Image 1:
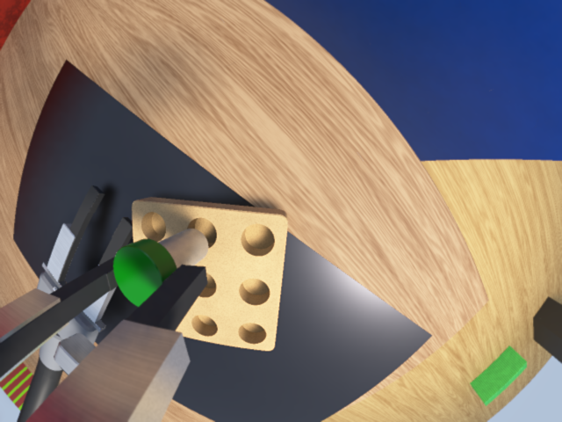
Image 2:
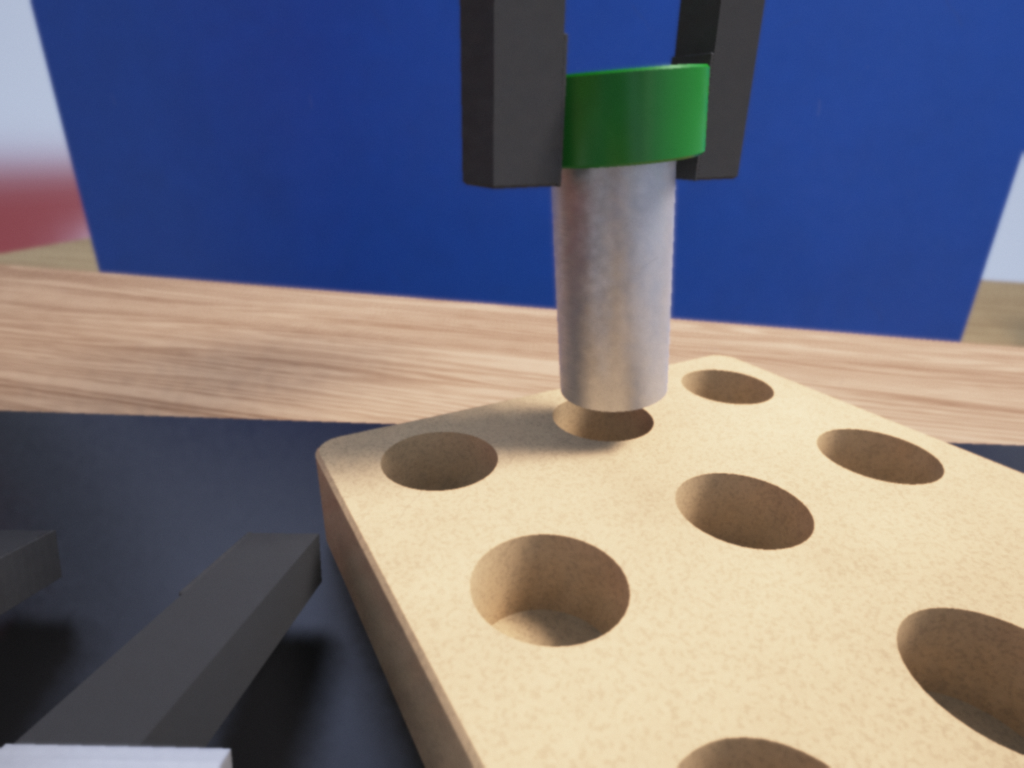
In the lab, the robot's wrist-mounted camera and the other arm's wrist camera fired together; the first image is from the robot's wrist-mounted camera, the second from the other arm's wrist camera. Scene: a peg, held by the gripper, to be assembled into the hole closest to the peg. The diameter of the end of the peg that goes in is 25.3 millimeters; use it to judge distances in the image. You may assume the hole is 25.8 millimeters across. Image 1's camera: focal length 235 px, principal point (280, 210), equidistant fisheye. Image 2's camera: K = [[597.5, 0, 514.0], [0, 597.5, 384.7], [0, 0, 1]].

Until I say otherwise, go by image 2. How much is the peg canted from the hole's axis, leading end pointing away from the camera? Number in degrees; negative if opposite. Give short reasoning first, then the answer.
If it were straight, the peg would be seen about 67° from end-on
It's seen about 64° from end-on
Its back end leans 67 - 64 = 3° toward the camera, so its leading end points away from the camera
Final answer: 3

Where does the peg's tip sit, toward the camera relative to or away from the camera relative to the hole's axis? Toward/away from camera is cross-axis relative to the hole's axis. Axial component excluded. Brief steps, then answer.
Image 2: leading end at (613, 386), hole at (602, 417)
Image 1: leading end at (193, 244), hole at (201, 233)
Let g be the gap along the axis, d the offset away from image 2's camera, and s the offset to the right in image 2
s ≈ 1.9 mm
In image 2 it looks 7.5 mm out along the axis: 0.9 g + 0.43 d = 7.5
In image 1 it looks 10.0 mm out along the axis: 0.44 g - 0.89 d - 0.15 s = 10.0
Solving: g = 11.2 mm, d = -6.0 mm
Final answer: toward

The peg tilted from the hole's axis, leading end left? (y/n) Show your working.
Leading end at (613, 386)
50 mm back along its center line: (612, 166)
If it were straight, that would be at (633, 164)
The difference has a component of 20.8 px left
At about 4.93 px/mm, that's 20.8 / 4.93 = 4.2 mm
Its back end leans asin(4.2 / 50) = 5° that way, so its leading end points right
Final answer: no

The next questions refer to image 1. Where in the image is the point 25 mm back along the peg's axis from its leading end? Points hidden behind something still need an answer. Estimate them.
(176, 255)

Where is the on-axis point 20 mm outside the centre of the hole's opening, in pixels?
(191, 241)

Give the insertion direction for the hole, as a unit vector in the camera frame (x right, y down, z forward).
[0.03, -0.17, 0.99]

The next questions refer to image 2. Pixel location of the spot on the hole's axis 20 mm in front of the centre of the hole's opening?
(609, 343)

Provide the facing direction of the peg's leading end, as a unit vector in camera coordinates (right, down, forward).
[0.07, 0.90, 0.43]

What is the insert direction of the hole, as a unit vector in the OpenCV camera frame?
[-0.02, 0.92, 0.39]

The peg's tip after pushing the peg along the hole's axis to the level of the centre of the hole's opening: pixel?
(609, 428)

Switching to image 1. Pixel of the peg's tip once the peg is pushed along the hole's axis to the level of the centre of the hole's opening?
(198, 240)

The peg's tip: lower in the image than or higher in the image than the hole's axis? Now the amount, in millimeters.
5.6 mm lower

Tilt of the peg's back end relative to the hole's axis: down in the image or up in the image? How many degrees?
1 degree up

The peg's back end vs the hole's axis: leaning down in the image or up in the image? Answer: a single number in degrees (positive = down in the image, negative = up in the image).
-1
